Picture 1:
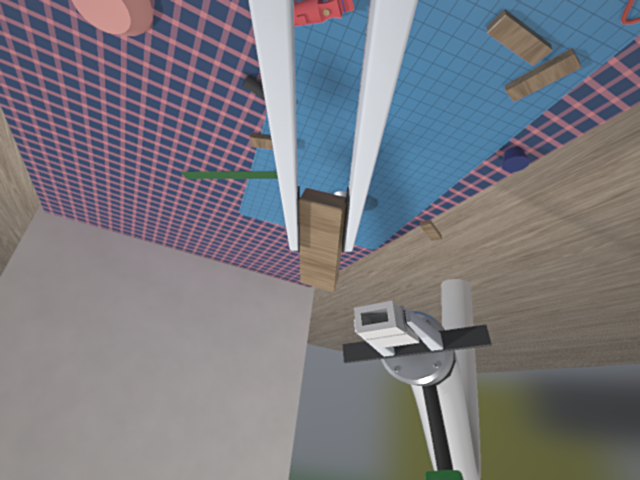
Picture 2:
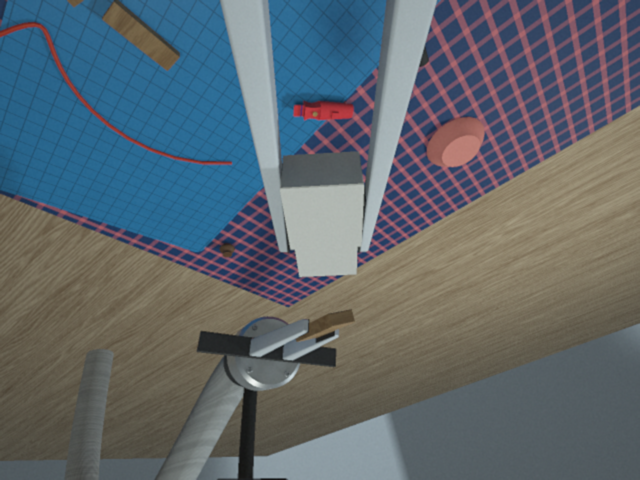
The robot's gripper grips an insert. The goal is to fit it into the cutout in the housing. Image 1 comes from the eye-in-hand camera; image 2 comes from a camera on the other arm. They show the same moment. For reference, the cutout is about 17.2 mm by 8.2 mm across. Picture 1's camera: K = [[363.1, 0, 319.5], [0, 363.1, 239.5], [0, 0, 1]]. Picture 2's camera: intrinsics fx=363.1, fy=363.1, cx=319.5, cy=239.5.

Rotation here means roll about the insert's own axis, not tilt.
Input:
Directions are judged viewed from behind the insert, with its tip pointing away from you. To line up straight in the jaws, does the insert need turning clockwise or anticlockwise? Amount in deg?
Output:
18.4° anticlockwise
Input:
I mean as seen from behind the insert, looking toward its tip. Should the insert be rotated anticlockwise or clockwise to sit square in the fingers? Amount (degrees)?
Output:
18.4° anticlockwise
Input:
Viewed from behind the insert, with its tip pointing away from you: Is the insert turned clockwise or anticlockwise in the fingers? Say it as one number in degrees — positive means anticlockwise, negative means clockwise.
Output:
-18.4
